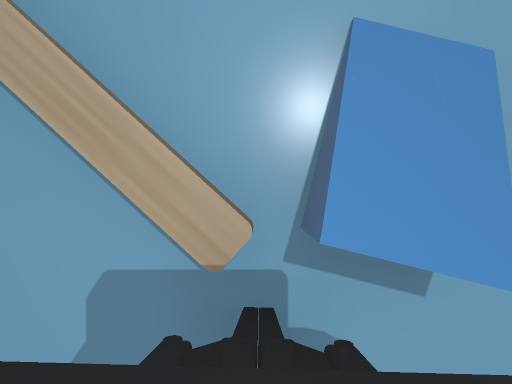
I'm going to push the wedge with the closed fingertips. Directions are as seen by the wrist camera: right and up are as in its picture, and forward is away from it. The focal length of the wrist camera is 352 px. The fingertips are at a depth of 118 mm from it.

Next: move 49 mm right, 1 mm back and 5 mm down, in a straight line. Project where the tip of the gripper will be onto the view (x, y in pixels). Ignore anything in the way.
[405, 352]

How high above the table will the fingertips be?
6 mm

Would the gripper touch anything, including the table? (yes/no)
no

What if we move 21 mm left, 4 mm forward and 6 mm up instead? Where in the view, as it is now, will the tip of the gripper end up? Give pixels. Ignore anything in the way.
[198, 314]

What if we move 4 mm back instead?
[258, 341]

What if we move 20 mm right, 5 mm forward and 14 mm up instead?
[314, 289]
